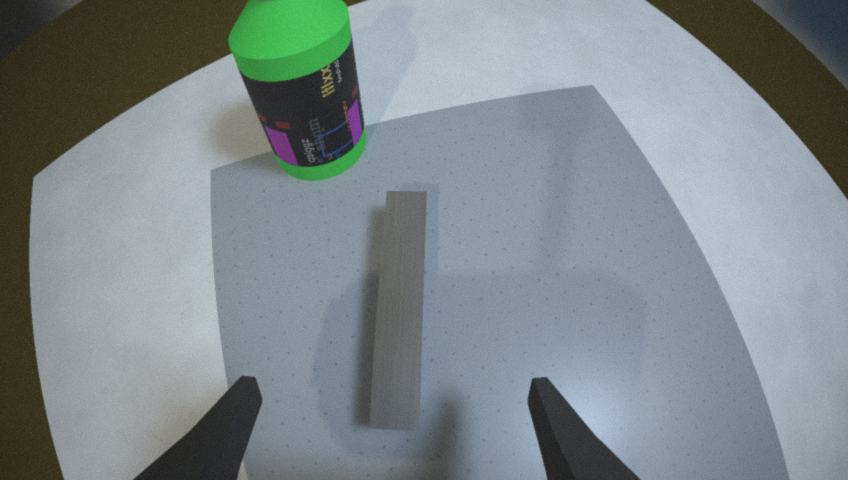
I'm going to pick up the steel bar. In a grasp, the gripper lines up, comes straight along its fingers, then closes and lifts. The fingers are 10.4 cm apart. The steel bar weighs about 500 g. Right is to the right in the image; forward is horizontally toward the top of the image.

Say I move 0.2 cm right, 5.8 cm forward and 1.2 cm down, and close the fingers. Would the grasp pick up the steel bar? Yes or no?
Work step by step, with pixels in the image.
Open fingertips: [287, 263] and [515, 262]
Their height above the table: 4.4 cm
Way in: clear.
Between the pads: nothing. They close 2.1 cm to the side of it.
Answer: No

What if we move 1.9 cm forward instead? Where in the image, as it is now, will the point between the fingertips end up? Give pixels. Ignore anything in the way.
[392, 345]

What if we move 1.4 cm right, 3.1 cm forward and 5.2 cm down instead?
[426, 343]

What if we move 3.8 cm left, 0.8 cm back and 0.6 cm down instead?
[295, 411]

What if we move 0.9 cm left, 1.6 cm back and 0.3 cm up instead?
[364, 435]

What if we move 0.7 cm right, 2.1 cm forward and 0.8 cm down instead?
[410, 345]

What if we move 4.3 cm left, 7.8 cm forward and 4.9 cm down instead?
[323, 256]

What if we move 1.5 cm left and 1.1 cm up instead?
[346, 390]
